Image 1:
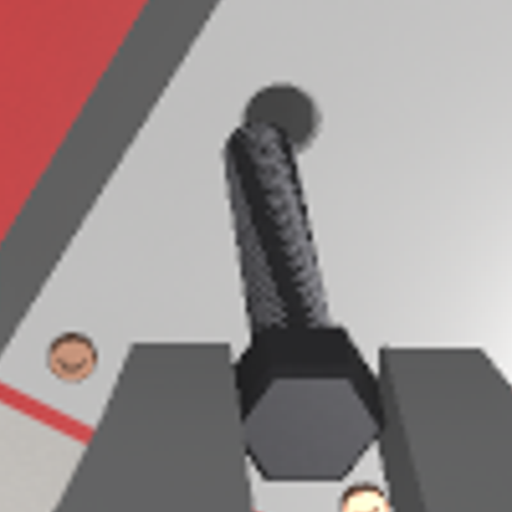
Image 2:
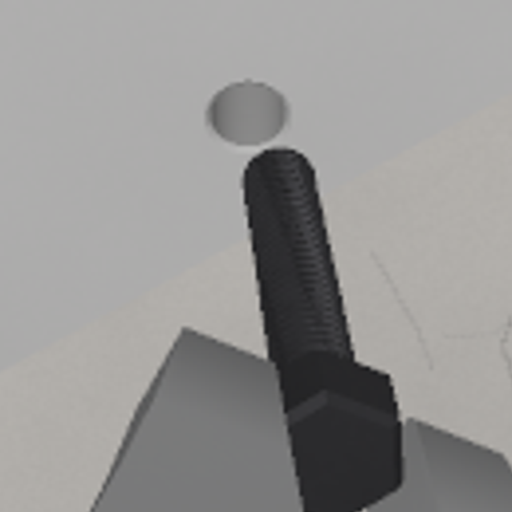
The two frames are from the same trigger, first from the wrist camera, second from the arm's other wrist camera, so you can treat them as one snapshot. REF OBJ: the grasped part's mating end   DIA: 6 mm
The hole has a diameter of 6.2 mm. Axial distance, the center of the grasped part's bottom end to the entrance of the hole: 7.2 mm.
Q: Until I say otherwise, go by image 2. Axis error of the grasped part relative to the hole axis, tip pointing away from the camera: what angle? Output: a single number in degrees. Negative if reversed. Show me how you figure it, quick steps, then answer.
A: If it were straight, the grasped part would be seen about 35° from end-on
It's seen about 28° from end-on
Its back end leans 35 - 28 = 7° closer to the camera, so its tip points farther from the camera
Answer: 7
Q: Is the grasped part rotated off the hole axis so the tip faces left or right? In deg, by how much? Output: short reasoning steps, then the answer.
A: Tip at (278, 178)
30 mm back along its center line: (316, 383)
If it were straight, that would be at (285, 424)
The difference has a component of 30.7 px right
At about 14.65 px/mm, that's 30.7 / 14.65 = 2.1 mm
Its back end leans asin(2.1 / 30) = 4° that way, so its tip points left
Answer: 4° left
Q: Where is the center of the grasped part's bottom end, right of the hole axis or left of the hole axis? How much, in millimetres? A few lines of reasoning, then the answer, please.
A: Tip at (278, 178), hole at (248, 118)
Gap along the axis ≈ 7.2 mm
Pushed straight in, it lands at (276, 128)
Its miss has a component of 28.2 px right
Scale that way ≈ 12.17 px/mm
Offset = 28.2 / 12.17 = 2.3 mm
Answer: 2.3 mm right
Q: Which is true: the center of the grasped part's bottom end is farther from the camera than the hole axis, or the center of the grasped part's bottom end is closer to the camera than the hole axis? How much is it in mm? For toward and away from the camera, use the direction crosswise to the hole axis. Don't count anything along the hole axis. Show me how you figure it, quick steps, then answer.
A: Image 2: tip at (278, 178), hole at (248, 118)
Image 1: tip at (258, 151), hole at (279, 120)
Let g be the gap along the axis, d the offset away from image 2's camera, and s the offset to the right in image 2
s ≈ 2.3 mm
In image 2 it looks 4.8 mm out along the axis: 0.55 g + 0.84 d - 0.01 s = 4.8
In image 1 it looks 1.9 mm out along the axis: 0.35 g - 0.92 d + 0.14 s = 1.9
Solving: g = 7.2 mm, d = 1.0 mm
Answer: 1.0 mm farther
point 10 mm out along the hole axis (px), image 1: (293, 161)
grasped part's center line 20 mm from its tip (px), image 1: (281, 277)
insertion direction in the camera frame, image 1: [0.01, -0.35, 0.94]
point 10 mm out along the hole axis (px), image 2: (249, 187)
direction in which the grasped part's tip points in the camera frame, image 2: [0.02, -0.47, 0.88]
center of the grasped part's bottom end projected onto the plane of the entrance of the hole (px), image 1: (250, 121)
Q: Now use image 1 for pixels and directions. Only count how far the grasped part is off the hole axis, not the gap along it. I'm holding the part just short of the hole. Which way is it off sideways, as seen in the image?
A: Left.
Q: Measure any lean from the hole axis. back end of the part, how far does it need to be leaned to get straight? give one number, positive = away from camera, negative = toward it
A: -7°
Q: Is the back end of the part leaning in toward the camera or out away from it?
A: away
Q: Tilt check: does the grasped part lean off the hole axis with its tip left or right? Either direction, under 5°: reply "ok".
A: ok
